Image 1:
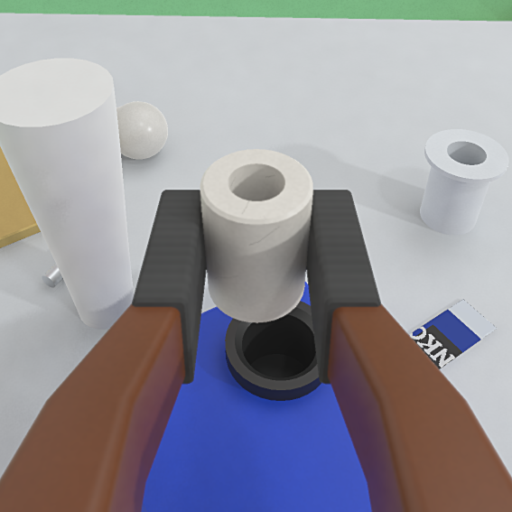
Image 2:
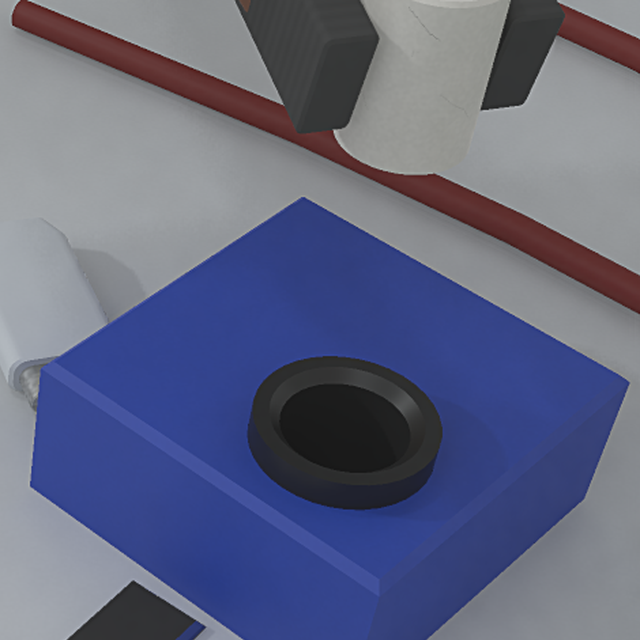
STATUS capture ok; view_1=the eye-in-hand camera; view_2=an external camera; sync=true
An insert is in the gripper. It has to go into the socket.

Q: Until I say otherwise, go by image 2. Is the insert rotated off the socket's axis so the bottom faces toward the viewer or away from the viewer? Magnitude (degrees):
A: 0°
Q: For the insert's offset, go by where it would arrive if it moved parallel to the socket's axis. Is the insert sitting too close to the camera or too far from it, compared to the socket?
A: Too far
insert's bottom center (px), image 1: (256, 282)
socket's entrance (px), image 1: (279, 340)
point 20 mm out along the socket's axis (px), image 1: (281, 293)
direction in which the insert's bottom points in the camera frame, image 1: [0.00, 0.75, 0.66]
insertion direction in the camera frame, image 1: [0.00, 0.75, 0.66]
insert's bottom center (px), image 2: (401, 134)
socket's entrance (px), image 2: (347, 418)
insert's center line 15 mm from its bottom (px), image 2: (423, 44)
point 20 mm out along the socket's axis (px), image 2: (372, 320)
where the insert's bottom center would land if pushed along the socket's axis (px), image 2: (347, 352)
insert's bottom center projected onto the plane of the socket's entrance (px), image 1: (255, 389)
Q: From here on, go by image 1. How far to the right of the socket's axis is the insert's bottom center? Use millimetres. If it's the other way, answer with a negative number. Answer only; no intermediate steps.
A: -5.8
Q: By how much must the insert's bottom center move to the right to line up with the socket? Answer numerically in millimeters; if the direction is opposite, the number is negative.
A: +5.8
